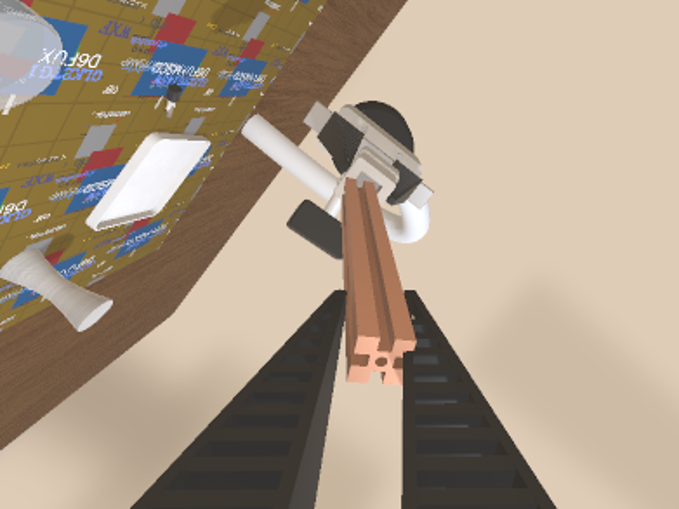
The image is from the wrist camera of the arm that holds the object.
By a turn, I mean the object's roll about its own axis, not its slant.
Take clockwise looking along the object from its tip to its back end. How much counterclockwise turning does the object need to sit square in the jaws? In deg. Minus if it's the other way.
-13

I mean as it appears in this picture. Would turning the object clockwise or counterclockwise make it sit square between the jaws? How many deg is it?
13° counterclockwise
